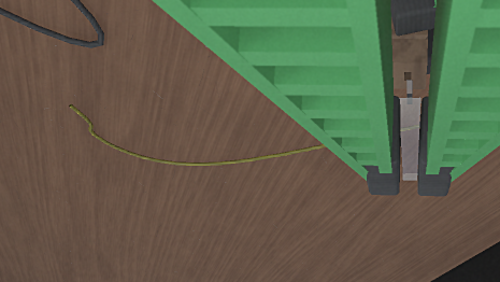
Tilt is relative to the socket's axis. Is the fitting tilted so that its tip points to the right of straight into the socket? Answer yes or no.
no

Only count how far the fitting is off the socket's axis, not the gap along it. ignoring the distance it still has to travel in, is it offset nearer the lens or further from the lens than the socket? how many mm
nearer the lens, 6 mm

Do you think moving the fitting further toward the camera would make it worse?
Yes

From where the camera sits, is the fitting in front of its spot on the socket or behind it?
in front
